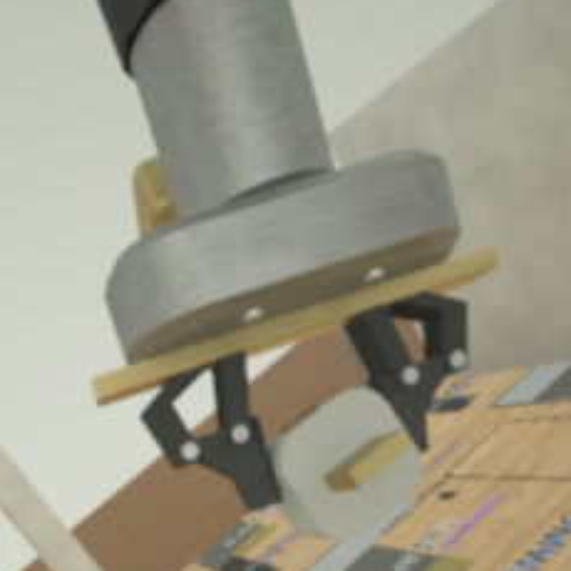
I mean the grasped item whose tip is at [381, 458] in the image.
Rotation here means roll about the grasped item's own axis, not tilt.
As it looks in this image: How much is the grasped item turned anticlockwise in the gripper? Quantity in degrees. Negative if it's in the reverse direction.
18
